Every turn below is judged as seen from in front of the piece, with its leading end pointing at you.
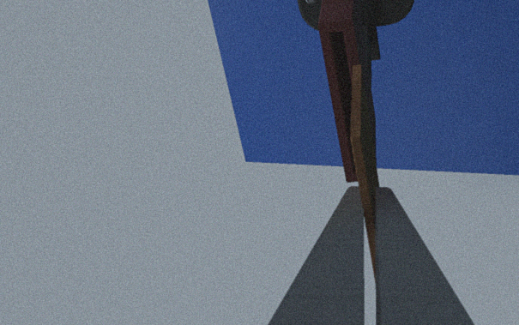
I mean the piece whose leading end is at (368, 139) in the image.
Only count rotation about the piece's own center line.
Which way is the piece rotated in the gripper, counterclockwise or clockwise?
clockwise
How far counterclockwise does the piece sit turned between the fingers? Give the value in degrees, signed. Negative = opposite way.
-10
